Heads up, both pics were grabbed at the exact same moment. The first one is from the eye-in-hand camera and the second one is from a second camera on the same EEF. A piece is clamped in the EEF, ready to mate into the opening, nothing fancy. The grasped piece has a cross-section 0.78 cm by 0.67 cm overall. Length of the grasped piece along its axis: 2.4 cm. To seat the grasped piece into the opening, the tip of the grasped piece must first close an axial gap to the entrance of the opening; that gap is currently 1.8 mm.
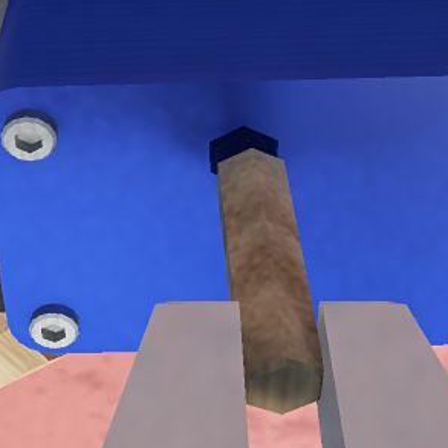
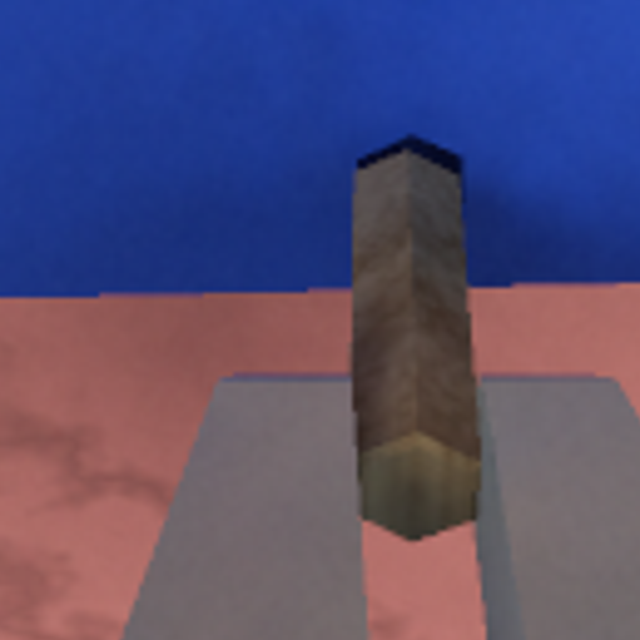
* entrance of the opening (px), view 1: [243, 156]
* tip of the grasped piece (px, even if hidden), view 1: [249, 172]
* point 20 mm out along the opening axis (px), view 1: [256, 312]
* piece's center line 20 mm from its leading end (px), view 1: [276, 345]
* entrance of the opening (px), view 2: [410, 182]
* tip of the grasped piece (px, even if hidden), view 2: [405, 195]
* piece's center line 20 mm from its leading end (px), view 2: [412, 431]
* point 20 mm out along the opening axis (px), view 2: [440, 433]
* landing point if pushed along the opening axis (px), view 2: [403, 175]
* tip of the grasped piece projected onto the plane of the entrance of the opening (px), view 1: [248, 160]
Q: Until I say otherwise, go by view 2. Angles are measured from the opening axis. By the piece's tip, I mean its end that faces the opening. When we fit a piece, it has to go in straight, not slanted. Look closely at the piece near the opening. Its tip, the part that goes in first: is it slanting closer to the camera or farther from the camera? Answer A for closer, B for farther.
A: B
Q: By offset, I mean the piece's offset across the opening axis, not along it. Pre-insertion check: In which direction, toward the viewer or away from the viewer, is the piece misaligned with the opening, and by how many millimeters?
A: Toward the viewer, 1 mm
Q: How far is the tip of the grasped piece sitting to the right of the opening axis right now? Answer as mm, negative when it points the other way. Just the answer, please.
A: 0
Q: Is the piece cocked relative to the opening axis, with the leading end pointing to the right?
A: yes
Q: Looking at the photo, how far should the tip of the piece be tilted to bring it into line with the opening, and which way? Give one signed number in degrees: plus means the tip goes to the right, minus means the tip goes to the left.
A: -3°
